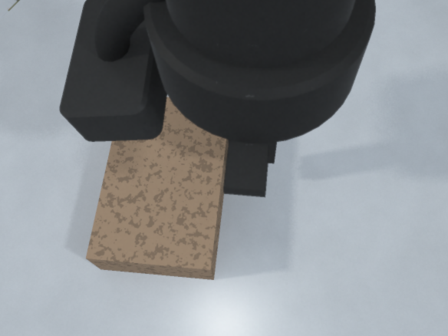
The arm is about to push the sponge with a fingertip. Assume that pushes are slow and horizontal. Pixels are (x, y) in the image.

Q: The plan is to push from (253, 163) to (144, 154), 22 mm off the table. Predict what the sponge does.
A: It slides, and turns counterclockwise by about 25° (seen from above).
